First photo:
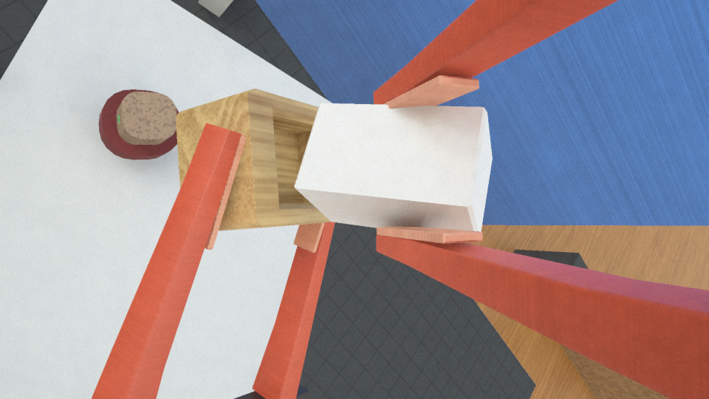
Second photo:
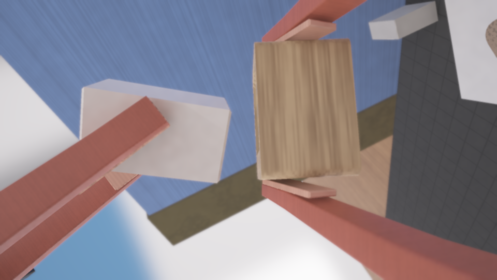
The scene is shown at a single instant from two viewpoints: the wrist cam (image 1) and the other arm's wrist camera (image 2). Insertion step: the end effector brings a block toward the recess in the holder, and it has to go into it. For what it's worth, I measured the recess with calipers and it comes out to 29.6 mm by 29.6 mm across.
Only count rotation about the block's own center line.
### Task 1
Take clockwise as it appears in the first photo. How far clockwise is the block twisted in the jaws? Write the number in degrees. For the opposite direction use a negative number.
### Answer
22

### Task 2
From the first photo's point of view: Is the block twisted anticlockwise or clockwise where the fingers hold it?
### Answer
Clockwise

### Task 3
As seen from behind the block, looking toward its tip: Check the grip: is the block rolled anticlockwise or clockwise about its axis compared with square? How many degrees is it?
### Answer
22 degrees clockwise
